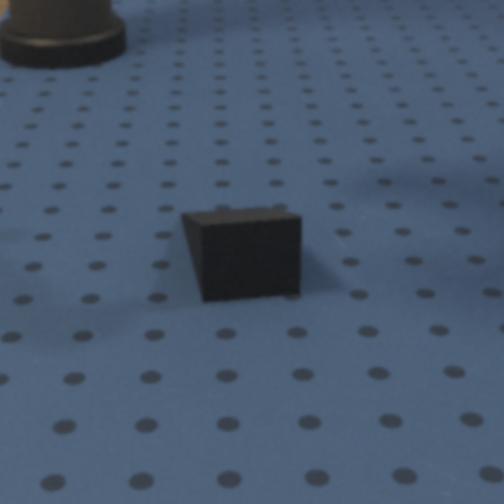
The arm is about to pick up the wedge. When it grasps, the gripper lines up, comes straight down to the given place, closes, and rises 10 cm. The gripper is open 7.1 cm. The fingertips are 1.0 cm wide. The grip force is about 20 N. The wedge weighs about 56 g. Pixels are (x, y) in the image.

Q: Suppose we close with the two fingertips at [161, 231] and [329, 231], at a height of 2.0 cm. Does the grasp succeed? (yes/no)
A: yes
